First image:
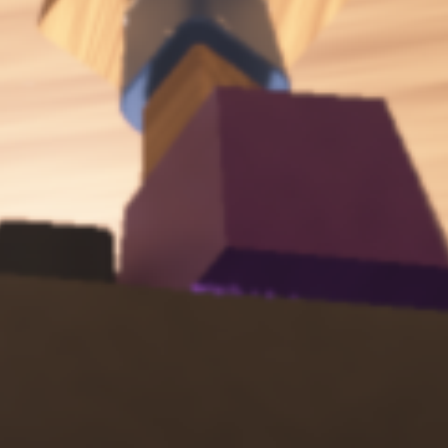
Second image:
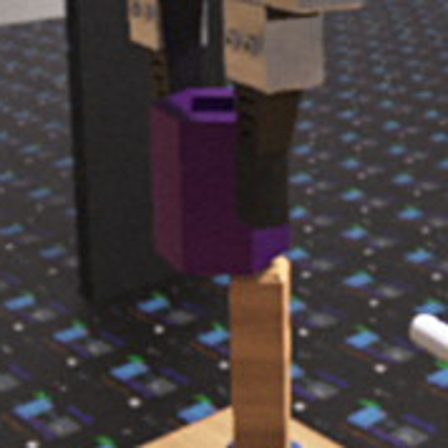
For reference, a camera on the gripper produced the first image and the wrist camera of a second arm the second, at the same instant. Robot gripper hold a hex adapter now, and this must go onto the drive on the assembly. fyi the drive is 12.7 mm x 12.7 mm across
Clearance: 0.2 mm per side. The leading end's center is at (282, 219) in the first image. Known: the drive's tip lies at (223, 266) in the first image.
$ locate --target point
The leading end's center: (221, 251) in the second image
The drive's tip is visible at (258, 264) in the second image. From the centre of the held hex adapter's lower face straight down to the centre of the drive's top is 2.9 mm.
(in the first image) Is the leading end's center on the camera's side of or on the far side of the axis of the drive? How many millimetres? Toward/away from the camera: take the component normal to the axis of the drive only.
camera's side, 5.6 mm
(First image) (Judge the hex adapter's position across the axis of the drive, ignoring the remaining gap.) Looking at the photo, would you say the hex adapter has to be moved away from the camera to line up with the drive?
Yes
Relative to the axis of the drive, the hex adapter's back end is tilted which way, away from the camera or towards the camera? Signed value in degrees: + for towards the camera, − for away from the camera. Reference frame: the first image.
1
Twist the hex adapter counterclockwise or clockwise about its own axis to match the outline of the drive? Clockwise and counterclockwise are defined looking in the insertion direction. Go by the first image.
clockwise
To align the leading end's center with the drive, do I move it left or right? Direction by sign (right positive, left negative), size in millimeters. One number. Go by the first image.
-6.5
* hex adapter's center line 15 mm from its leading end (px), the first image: (293, 292)
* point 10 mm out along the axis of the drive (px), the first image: (229, 315)
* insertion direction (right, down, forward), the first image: [0.10, -0.38, 0.92]
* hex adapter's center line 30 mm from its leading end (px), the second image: (219, 125)
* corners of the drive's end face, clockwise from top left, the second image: (238, 255), (283, 255), (280, 273), (233, 272)
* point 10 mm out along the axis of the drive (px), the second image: (258, 222)
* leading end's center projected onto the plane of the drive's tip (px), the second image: (221, 263)
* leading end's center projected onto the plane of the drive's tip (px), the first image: (280, 207)
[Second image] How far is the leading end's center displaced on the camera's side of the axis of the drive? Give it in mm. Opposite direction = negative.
-1.1
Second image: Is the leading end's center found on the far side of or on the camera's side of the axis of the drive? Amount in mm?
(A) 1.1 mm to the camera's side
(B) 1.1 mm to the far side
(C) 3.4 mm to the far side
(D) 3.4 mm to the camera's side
B
